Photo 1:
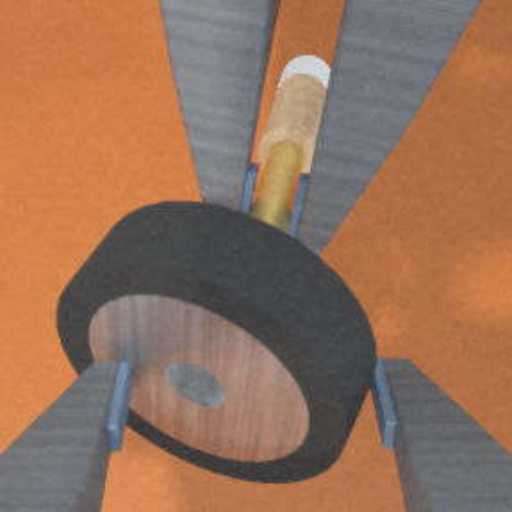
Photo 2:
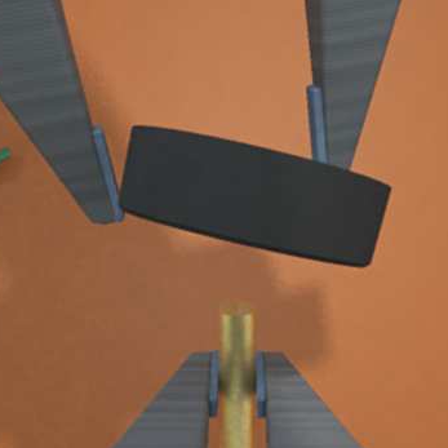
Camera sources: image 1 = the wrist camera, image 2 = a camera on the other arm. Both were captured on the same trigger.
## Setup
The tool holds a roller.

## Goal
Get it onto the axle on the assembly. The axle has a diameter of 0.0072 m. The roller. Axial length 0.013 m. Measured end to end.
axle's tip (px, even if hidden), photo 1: [256, 266]
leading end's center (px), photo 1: [234, 319]
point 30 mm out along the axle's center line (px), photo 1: [222, 392]
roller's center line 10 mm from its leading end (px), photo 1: [205, 367]
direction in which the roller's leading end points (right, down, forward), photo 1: [0.41, -0.70, 0.58]
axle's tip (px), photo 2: [237, 308]
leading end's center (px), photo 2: [244, 237]
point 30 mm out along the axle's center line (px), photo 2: [237, 137]
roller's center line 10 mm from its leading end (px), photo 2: [257, 180]
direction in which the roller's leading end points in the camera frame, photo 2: [-0.22, 0.95, 0.20]
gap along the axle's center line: 13.0 mm
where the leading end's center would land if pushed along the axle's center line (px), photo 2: [244, 306]
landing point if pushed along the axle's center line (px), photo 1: [248, 269]
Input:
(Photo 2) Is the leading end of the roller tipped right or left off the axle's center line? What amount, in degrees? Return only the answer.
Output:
left, 13°
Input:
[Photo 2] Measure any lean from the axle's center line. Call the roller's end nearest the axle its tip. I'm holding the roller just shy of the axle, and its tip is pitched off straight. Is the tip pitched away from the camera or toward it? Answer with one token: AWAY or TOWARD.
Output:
TOWARD
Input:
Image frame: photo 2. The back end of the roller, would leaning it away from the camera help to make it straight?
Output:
No
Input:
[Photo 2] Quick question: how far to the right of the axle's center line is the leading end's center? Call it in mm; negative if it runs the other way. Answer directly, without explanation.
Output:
1.3
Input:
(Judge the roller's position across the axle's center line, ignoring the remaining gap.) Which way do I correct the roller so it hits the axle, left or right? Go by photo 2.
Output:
left
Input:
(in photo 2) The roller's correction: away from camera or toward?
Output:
Toward the camera.
